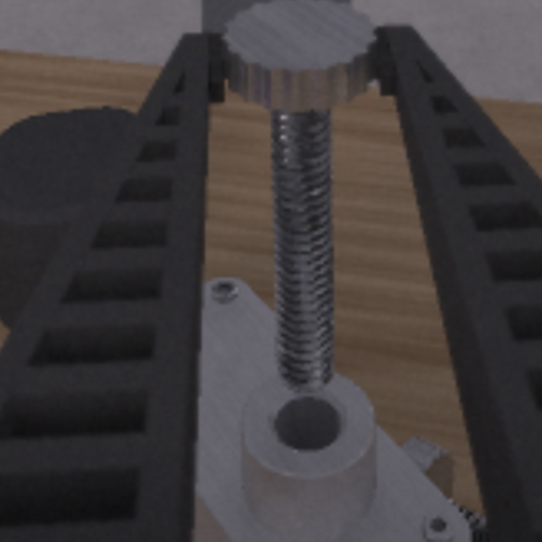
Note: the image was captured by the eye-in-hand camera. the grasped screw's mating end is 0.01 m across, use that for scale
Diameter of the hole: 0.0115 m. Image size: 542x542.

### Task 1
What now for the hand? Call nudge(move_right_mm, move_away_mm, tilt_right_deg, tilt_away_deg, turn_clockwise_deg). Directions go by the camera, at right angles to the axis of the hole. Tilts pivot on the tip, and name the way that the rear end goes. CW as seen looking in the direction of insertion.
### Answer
nudge(0.2, -0.2, 0, 0, 0)
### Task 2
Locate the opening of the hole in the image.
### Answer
(307, 418)
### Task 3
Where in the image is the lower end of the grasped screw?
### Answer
(305, 371)
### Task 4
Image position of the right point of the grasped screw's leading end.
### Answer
(334, 371)
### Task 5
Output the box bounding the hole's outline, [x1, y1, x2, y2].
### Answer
[274, 391, 341, 446]
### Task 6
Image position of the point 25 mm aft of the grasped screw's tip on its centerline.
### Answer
(303, 244)
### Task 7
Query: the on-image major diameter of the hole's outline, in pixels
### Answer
67
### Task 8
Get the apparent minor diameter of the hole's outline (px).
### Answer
54
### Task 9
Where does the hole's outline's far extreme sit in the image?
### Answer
(307, 391)
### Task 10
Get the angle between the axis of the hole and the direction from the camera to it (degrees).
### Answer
45.5
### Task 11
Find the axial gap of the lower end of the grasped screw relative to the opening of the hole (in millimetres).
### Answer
9.3
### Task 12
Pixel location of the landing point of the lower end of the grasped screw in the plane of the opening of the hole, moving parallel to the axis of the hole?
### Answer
(306, 417)
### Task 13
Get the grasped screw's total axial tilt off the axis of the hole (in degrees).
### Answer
0.1
